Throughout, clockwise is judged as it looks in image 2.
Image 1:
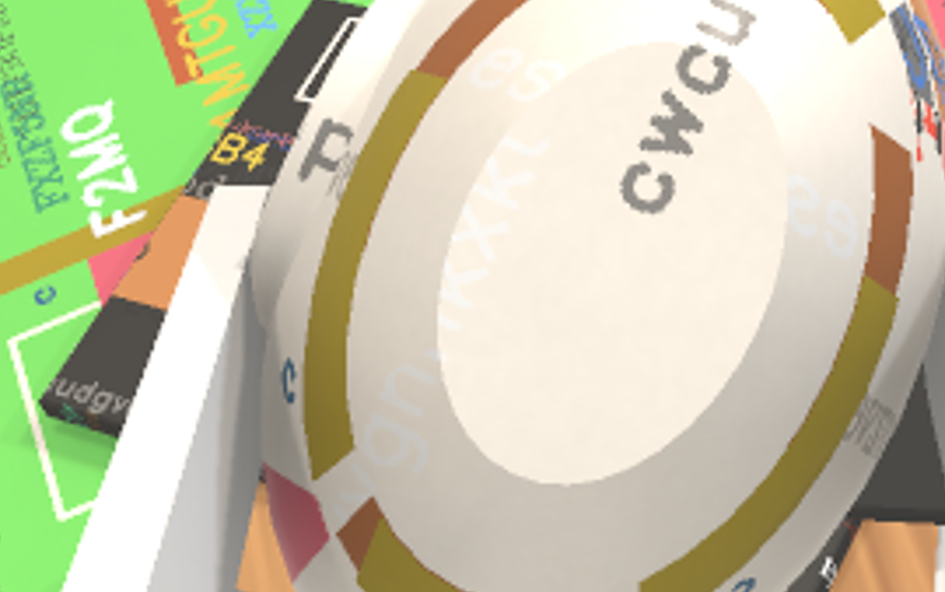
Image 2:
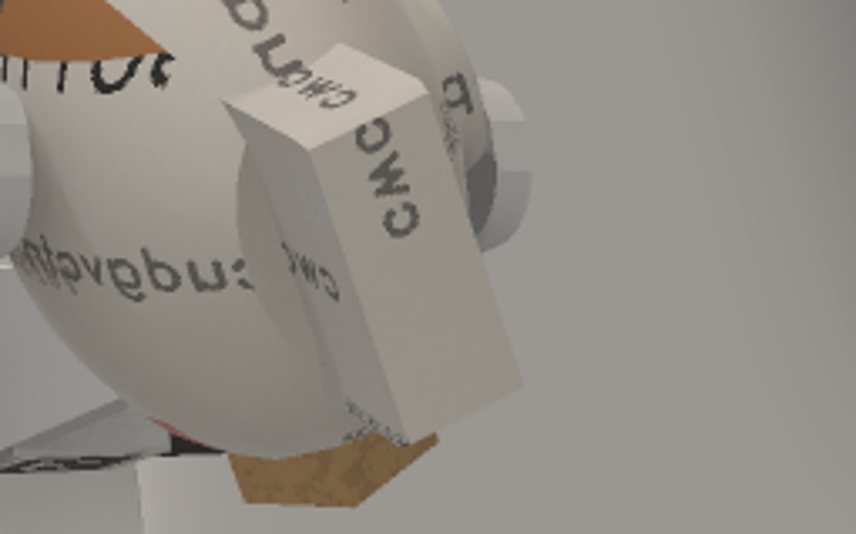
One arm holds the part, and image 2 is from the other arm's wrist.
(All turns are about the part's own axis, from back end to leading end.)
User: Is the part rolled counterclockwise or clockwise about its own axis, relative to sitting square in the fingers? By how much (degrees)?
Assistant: 25.1 deg counterclockwise

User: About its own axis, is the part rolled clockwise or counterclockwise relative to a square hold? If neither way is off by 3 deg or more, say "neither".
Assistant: Counterclockwise

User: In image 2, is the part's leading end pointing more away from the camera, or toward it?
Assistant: Toward
